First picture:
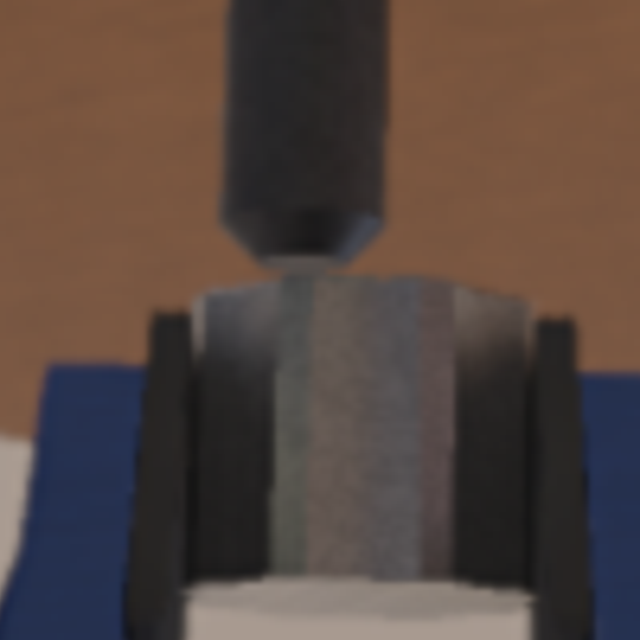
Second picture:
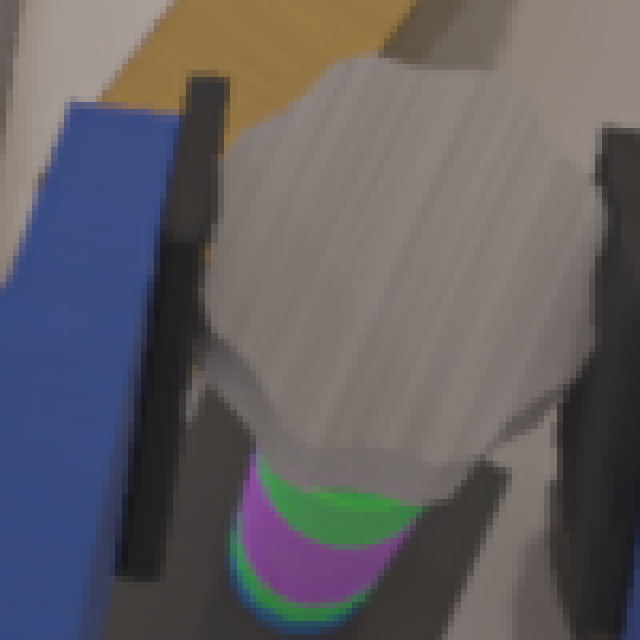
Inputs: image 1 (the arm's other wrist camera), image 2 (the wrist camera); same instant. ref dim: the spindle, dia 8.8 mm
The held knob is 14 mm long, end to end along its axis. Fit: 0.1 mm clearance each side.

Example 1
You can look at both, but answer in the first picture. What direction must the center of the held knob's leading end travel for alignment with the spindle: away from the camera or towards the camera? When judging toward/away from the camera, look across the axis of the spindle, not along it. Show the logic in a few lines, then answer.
The first picture: leading end at (363, 308), spindle at (301, 264)
The second picture: leading end at (382, 313), spindle at (458, 204)
Let g be the gap along the axis, d the offset away from the first picture's camera, and s the offset to the right in the first picture
s ≈ 3.1 mm
In the first picture it looks 2.0 mm out along the axis: 0.98 g + 0.2 d = 2.0
In the second picture it looks -5.9 mm out along the axis: 0.23 g + 0.93 d - 0.29 s = -5.9
Solving: g = 3.3 mm, d = -6.2 mm
=> Away

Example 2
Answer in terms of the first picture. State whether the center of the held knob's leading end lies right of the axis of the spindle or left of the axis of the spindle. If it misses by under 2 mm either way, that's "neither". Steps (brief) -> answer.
Leading end at (363, 308), spindle at (301, 264)
Gap along the axis ≈ 3.4 mm
Pushed straight on, it lands at (364, 240)
Its miss has a component of 62.2 px right
Scale that way ≈ 19.75 px/mm
Offset = 62.2 / 19.75 = 3.1 mm
=> Right

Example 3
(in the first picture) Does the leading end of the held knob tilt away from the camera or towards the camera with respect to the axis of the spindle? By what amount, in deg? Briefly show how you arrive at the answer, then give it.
If it were straight, the held knob would be seen about 79° from end-on
It's seen about 79° from end-on
Its back end leans 79 - 79 = 0°
=> 0°
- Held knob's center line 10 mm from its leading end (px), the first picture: (360, 518)
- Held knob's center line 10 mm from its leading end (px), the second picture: (399, 271)
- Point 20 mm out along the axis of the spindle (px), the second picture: (503, 103)
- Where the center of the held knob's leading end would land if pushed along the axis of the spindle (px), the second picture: (377, 326)
